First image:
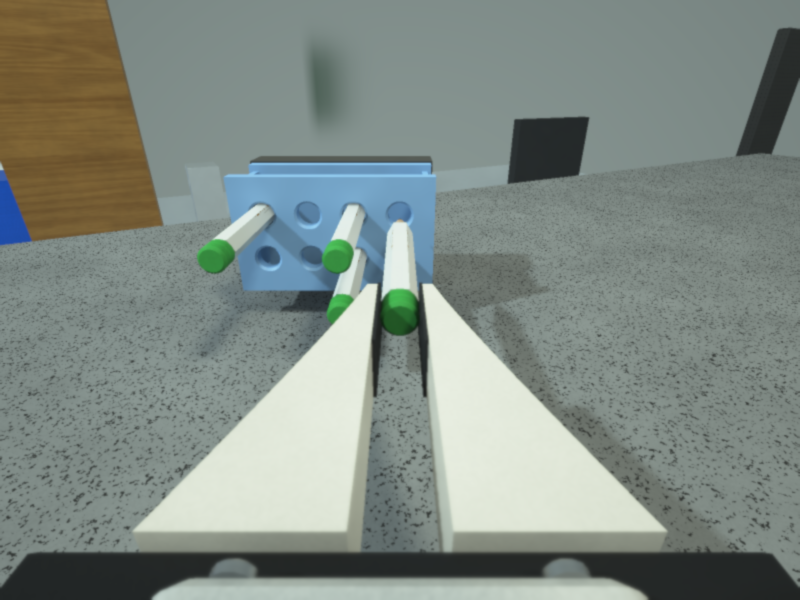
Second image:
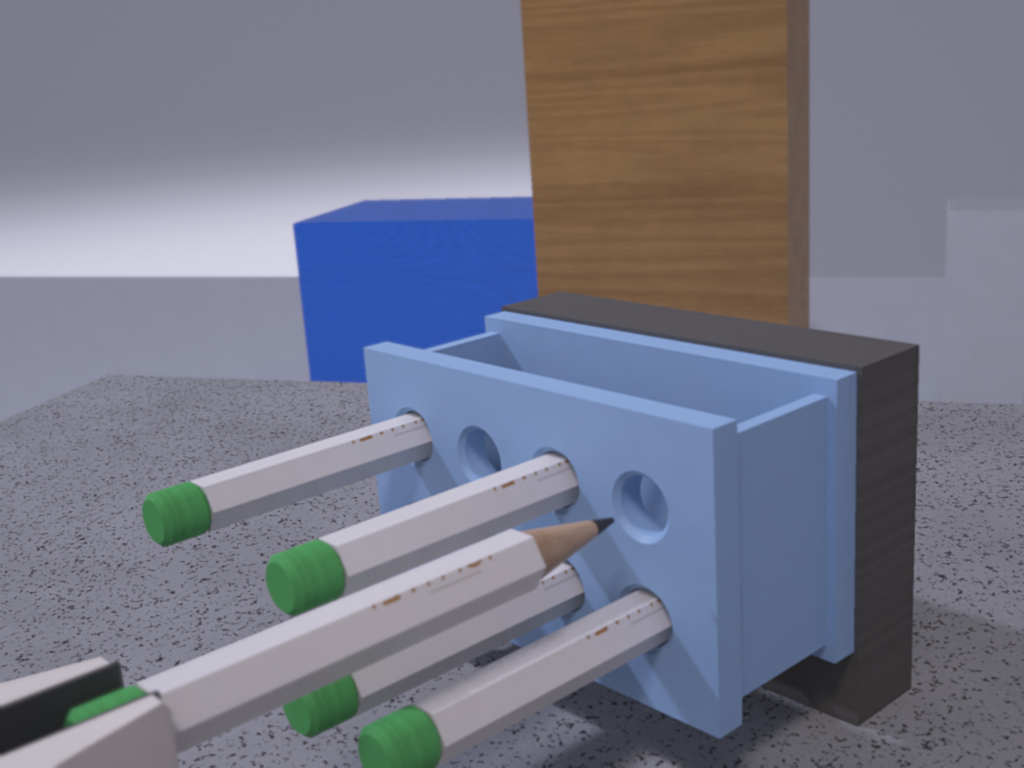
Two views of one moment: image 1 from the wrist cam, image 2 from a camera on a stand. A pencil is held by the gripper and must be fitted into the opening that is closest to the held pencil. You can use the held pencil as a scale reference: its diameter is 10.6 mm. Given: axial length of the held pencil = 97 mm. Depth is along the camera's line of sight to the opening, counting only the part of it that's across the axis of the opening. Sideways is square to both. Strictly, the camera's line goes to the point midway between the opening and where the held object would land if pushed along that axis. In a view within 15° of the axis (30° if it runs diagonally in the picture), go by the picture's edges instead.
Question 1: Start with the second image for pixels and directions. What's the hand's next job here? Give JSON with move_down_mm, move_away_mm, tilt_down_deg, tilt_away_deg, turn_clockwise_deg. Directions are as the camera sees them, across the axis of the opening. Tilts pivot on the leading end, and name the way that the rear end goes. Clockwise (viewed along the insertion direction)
{"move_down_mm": -0.1, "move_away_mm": 0.2, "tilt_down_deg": 0, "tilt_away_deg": 0, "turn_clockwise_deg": 0}
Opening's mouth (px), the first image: (399, 215)
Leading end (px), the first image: (399, 219)
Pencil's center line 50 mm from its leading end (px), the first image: (399, 257)
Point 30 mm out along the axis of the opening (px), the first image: (399, 234)
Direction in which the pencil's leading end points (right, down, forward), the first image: [0.00, -0.44, 0.90]
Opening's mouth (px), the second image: (640, 507)
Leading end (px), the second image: (612, 520)
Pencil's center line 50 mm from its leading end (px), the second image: (383, 619)
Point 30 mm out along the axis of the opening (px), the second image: (516, 560)
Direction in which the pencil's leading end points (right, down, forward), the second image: [0.74, -0.23, 0.64]
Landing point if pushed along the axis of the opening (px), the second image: (640, 507)
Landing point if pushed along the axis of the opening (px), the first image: (400, 215)
